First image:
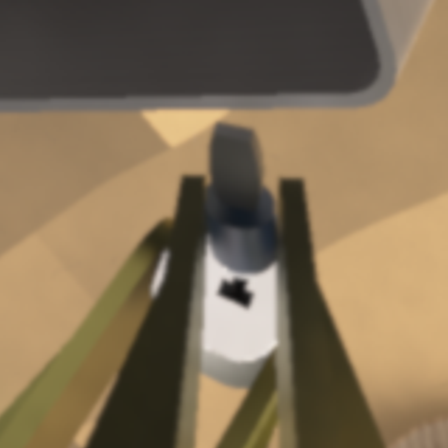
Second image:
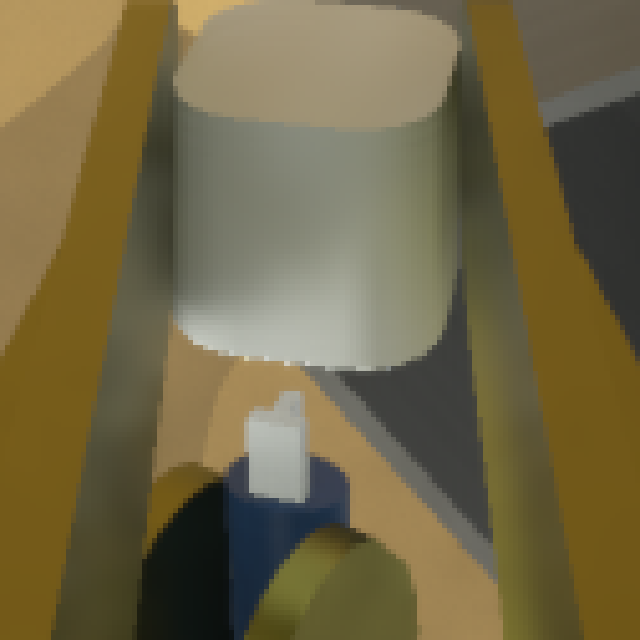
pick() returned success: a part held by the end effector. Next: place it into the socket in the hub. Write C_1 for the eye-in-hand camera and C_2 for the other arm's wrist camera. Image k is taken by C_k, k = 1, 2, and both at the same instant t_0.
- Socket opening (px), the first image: [239, 284]
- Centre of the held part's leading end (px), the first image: [244, 262]
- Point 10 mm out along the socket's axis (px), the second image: [289, 427]
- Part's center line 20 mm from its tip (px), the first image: [239, 204]
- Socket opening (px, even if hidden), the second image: [289, 286]
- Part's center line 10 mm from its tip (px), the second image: [290, 546]
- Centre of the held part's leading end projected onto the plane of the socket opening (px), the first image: [244, 282]
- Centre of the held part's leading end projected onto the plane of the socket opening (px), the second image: [283, 282]

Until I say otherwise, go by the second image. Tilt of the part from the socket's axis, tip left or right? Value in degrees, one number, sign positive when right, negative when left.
-3

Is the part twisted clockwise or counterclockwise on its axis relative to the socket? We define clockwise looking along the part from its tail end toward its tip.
Counterclockwise
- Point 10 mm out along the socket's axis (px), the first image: [239, 261]
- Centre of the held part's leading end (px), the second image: [283, 407]

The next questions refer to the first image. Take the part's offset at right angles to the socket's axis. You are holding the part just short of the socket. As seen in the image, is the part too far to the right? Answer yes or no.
Yes

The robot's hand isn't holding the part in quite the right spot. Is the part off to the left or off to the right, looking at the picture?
It's off to the right.
